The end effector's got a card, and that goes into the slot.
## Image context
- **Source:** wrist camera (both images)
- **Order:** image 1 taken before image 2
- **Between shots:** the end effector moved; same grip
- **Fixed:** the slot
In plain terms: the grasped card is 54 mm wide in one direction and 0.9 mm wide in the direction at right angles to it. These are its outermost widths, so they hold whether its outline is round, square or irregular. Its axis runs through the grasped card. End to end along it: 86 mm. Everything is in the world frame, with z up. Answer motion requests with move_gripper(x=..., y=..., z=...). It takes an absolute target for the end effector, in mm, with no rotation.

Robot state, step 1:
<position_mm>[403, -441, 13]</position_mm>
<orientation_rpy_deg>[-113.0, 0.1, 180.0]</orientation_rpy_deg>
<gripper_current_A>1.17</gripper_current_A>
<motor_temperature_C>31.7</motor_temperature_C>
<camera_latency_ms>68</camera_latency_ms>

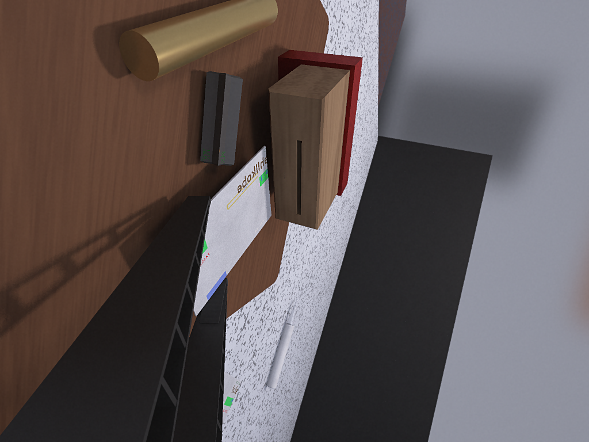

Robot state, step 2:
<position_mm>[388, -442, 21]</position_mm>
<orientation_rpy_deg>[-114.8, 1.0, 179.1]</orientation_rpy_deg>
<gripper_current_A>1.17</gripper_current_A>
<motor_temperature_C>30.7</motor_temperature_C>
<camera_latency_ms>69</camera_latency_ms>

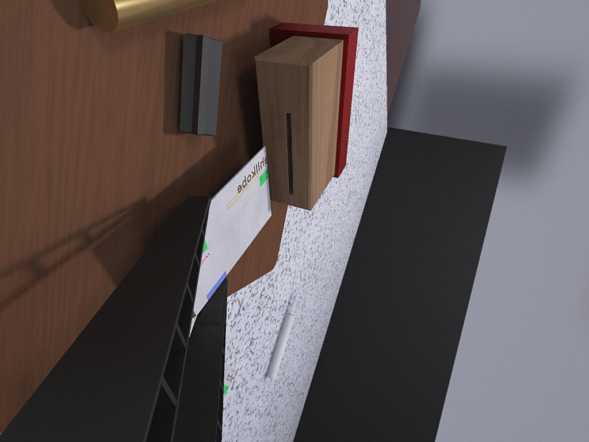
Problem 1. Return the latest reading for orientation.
[-114.8, 1.0, 179.1]

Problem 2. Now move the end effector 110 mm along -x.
move_gripper(x=278, y=-442, z=21)
